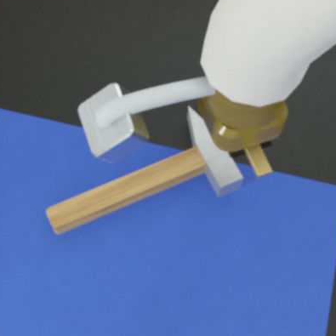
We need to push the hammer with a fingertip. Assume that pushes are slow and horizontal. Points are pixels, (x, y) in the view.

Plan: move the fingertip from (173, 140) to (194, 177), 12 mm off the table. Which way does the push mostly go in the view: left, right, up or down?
down

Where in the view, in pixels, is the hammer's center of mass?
(204, 159)

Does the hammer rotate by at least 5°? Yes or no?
Yes
